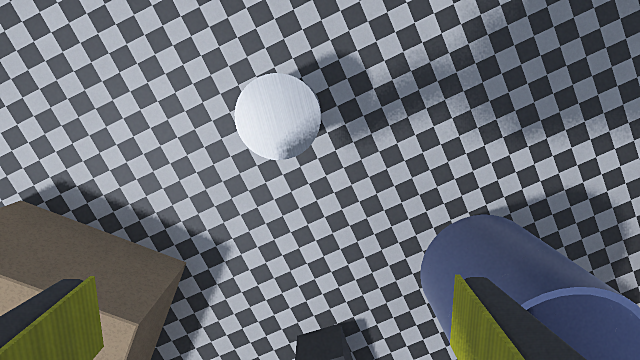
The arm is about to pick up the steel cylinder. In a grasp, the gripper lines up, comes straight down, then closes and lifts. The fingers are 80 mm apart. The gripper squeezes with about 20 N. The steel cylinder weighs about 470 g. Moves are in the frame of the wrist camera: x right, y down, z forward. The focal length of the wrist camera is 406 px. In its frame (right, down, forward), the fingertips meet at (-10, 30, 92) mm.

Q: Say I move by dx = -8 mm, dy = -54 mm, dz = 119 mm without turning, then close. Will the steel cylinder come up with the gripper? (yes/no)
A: yes

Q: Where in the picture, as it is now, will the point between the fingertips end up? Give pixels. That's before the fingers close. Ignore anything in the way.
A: (285, 132)

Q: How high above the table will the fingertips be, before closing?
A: 18 mm

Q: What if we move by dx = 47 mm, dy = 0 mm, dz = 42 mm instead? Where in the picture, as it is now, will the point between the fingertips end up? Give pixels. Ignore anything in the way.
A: (432, 270)

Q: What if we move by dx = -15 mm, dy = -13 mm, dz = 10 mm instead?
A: (220, 248)

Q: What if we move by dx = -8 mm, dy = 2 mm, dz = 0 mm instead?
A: (242, 319)

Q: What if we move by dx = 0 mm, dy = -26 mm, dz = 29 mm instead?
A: (286, 191)

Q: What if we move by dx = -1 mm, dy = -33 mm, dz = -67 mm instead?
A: (150, 126)

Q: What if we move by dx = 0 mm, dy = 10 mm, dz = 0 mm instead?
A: (276, 355)
